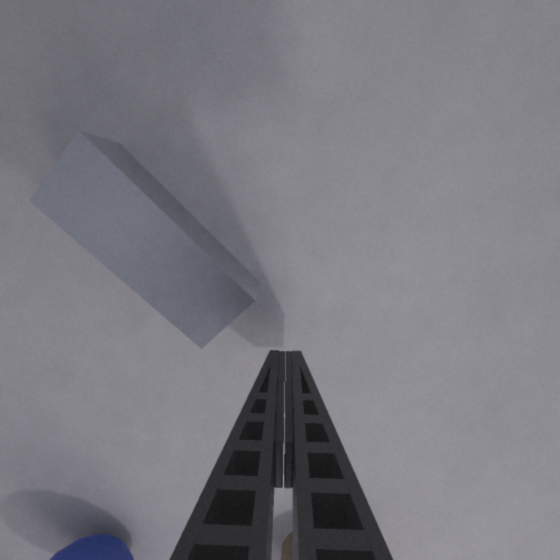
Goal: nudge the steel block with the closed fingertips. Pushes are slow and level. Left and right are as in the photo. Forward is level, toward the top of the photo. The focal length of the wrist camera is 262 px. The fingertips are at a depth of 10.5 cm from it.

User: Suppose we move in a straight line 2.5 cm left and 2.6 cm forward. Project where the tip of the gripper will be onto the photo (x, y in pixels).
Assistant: (219, 307)

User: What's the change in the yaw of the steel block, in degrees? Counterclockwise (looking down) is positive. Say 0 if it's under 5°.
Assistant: 0

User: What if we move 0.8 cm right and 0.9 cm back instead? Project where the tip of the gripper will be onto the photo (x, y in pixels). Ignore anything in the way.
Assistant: (305, 387)

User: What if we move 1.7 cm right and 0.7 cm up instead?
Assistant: (329, 380)
